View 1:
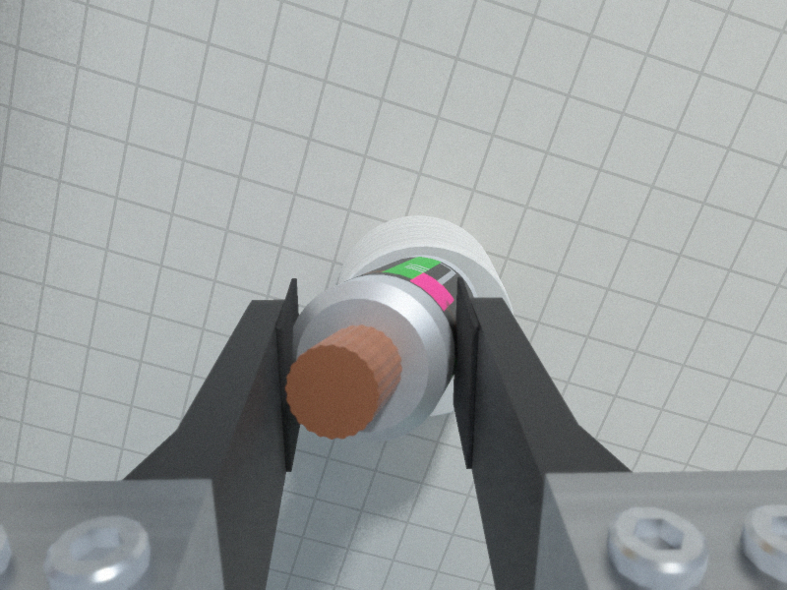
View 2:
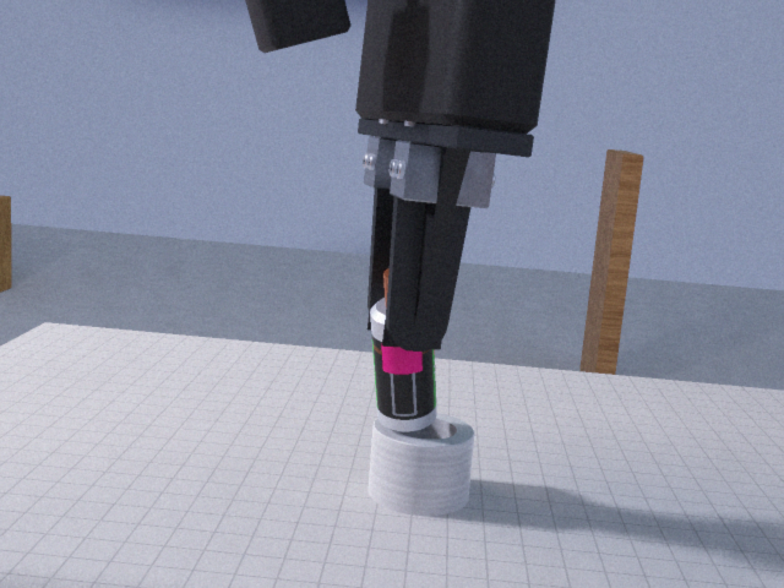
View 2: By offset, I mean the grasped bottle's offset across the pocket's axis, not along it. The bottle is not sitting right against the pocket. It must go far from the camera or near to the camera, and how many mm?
Far from the camera, by 1.5 mm.
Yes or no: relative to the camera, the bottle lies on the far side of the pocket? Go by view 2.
No
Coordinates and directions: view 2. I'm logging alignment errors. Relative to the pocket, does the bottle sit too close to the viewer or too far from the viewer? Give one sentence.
It sits too close to the viewer.
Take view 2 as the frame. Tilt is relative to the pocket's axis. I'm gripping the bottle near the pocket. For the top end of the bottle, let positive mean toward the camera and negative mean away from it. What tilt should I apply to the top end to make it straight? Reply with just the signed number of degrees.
-16
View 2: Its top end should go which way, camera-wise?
Away from the camera.
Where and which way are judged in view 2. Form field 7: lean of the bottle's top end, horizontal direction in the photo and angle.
Left, 6°
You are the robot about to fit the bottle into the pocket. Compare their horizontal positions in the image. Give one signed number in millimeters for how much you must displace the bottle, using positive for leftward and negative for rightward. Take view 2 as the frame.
-6.1 mm
